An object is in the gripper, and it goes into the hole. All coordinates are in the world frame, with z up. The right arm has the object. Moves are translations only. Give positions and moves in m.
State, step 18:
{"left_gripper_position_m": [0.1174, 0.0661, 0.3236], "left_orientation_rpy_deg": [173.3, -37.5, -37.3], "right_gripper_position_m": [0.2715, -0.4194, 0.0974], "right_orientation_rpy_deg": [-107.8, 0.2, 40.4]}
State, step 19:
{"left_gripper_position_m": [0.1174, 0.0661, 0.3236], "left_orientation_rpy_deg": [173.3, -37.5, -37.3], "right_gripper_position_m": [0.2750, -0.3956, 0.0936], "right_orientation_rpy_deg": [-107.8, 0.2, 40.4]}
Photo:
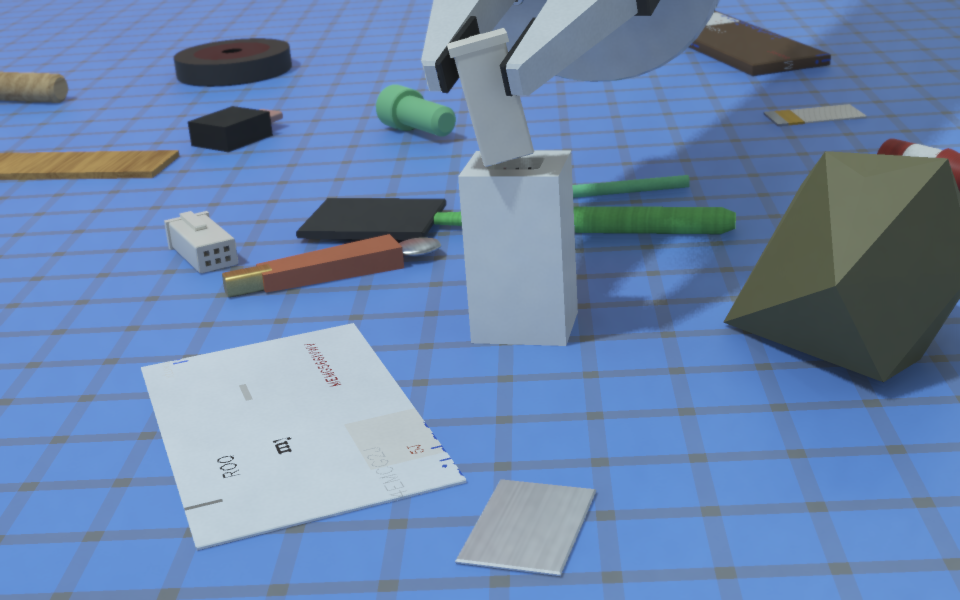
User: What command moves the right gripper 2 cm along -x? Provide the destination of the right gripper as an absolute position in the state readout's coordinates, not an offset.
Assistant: [0.2550, -0.3956, 0.0936]

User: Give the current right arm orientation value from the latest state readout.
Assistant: [-107.8, 0.2, 40.4]
